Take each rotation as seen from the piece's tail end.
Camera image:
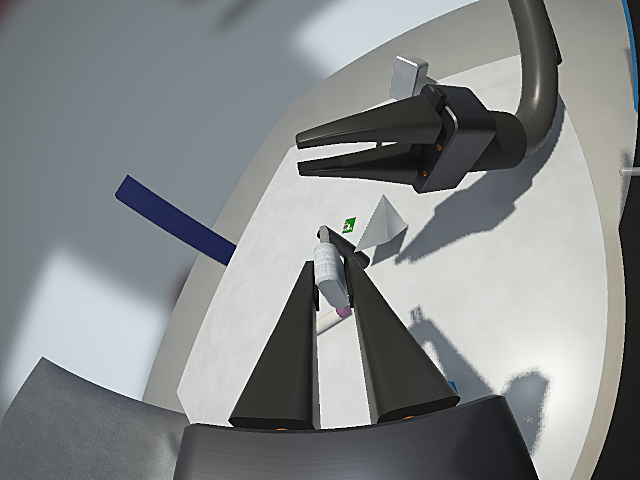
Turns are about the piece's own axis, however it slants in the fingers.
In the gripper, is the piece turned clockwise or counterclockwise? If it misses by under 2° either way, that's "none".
counterclockwise
